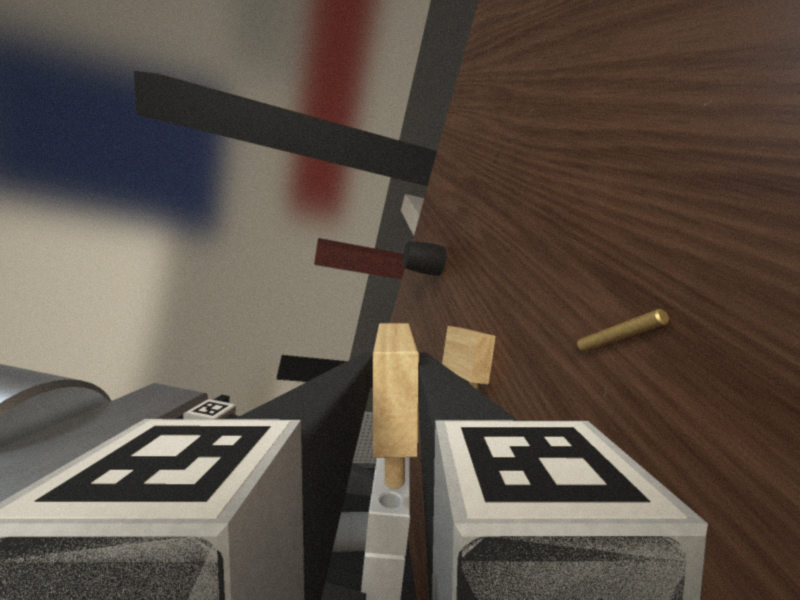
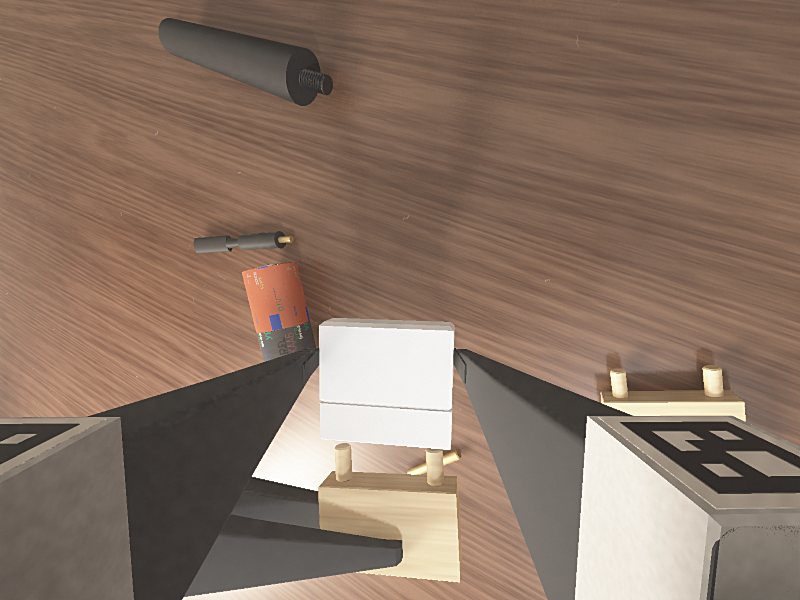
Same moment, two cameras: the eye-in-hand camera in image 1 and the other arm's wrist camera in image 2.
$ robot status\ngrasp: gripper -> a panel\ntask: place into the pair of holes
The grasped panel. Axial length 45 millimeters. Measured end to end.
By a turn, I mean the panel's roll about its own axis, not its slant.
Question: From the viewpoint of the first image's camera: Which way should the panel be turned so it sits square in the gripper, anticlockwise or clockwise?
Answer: Clockwise
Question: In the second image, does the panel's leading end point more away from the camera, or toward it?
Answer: Toward
